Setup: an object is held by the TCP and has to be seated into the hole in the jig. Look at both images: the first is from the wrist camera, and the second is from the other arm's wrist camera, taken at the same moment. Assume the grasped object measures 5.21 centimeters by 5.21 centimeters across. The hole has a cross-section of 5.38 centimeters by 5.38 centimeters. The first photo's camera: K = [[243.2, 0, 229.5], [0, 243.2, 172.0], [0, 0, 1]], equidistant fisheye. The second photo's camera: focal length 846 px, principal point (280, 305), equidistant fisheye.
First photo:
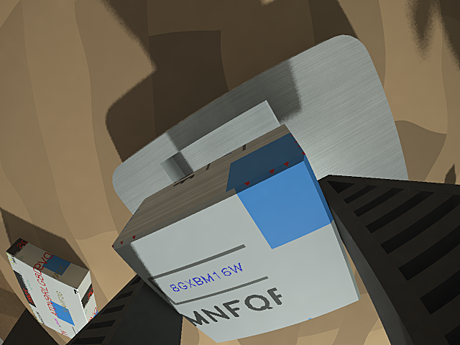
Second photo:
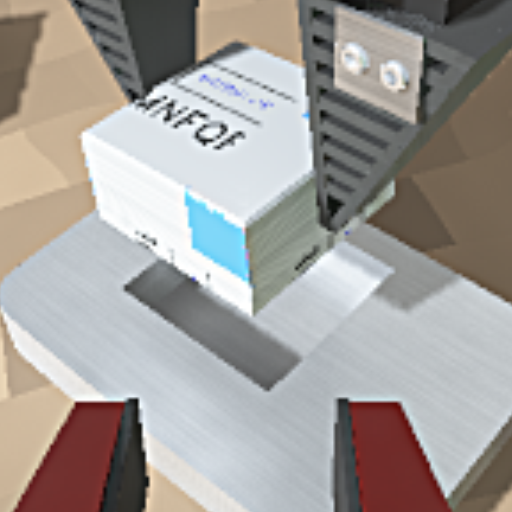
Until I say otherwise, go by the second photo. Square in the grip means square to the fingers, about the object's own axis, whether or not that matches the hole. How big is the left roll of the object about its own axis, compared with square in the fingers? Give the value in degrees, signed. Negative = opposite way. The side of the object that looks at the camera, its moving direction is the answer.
1
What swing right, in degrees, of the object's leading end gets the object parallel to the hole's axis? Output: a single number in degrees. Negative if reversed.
-2
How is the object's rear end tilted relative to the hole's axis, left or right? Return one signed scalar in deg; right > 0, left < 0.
-2
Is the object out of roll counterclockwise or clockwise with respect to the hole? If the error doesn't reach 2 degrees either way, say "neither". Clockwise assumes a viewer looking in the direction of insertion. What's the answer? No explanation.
neither
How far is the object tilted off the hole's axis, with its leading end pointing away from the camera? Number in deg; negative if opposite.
-1
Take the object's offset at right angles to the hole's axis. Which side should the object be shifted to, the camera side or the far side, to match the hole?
The far side, 2 mm.
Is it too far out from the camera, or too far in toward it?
Too far in toward the camera, 2 mm.
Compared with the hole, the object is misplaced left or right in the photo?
Left
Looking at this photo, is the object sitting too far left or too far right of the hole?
It's sitting too far left.
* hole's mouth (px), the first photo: (242, 183)
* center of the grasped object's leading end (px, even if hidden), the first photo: (247, 225)
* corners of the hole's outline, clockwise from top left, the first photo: (159, 163), (266, 100), (318, 201), (223, 247)
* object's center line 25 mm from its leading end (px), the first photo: (247, 279)
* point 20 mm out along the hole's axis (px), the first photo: (243, 206)
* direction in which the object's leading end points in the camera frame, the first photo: [0.06, -0.40, 0.92]
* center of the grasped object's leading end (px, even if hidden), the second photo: (247, 207)
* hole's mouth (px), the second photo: (258, 278)
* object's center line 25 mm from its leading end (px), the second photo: (239, 126)
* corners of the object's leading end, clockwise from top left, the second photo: (106, 219), (242, 124), (388, 198), (252, 314)
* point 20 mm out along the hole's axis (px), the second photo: (256, 226)
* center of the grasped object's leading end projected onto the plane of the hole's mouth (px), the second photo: (251, 285)
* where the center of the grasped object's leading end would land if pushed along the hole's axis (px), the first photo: (245, 188)
